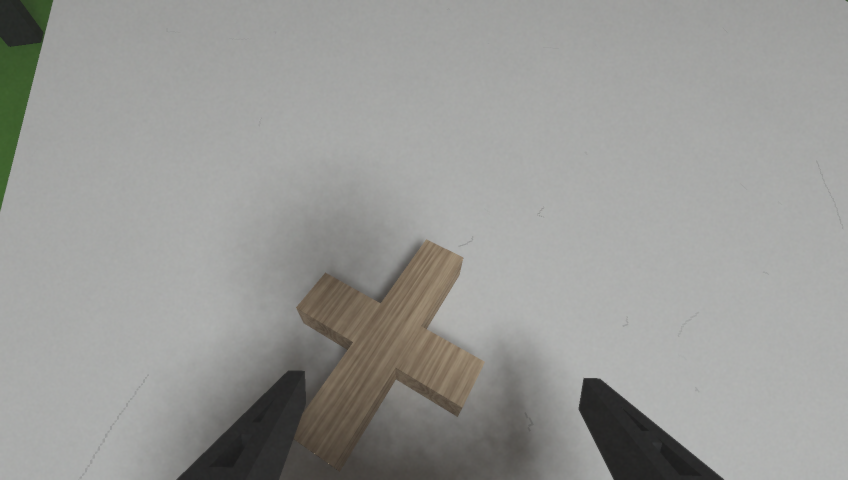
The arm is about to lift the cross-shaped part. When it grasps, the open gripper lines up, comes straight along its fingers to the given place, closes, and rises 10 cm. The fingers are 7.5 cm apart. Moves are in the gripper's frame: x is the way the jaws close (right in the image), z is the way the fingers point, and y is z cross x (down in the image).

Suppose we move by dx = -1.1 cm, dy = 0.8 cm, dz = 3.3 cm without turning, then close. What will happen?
It slips out of the fingers as they lift.
